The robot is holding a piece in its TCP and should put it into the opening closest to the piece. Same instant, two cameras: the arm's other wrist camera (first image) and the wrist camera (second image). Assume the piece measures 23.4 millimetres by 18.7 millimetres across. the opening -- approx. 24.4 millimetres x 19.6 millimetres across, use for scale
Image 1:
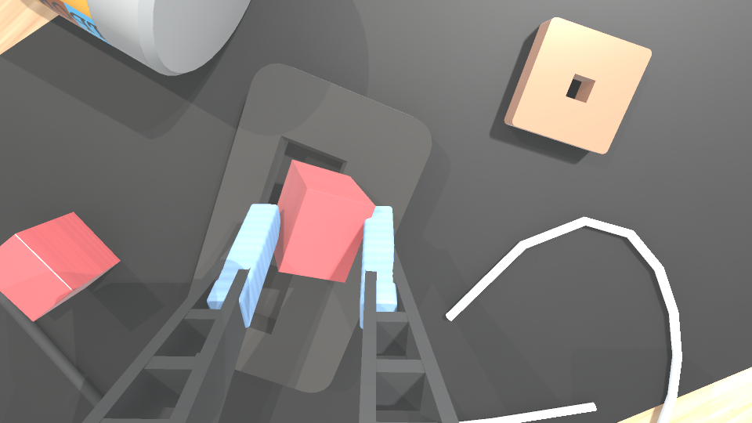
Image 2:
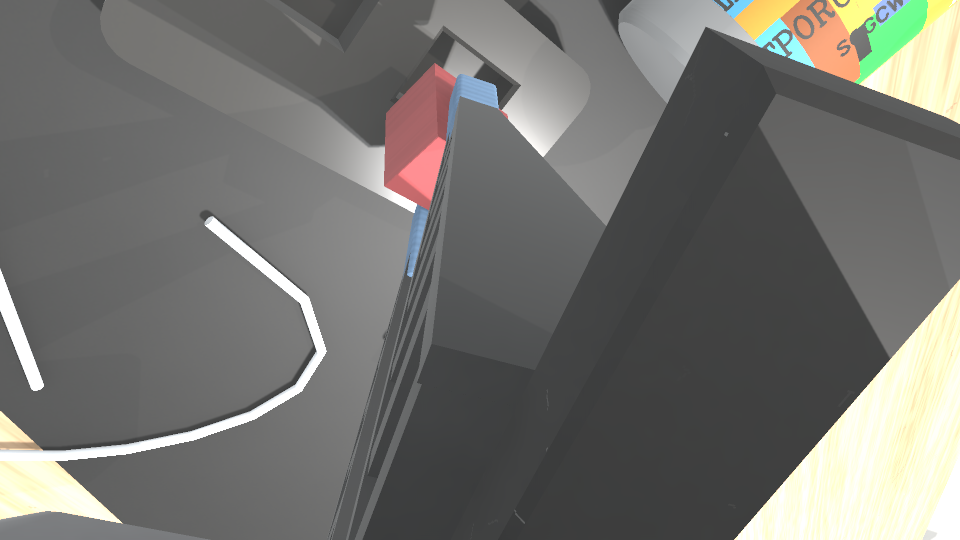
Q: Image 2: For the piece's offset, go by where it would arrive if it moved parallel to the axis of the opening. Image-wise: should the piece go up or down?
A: Up

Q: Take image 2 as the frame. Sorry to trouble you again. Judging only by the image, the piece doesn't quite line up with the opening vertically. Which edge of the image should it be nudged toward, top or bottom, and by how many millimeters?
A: Top, 2.3 mm

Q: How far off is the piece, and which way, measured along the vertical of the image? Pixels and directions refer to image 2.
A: 2.3 mm toward the bottom

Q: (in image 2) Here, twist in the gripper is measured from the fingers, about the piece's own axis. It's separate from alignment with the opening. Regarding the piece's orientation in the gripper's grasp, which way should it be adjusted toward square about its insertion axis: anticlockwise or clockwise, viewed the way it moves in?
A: Anticlockwise

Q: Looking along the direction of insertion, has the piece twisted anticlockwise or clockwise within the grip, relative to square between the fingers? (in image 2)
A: clockwise

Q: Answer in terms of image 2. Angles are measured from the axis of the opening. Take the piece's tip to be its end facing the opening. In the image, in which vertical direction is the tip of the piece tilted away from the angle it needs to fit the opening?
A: Up

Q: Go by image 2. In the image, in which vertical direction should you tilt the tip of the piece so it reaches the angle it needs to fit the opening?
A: Down

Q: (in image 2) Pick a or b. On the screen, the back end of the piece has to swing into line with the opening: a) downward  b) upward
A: b

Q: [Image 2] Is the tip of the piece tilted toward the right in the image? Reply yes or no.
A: yes

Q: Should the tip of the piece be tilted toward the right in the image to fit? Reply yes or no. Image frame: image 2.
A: no

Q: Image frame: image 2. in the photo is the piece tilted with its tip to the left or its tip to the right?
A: right

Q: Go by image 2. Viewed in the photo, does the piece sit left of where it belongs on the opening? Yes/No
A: Yes

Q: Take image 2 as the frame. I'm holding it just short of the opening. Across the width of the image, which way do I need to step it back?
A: To the right.
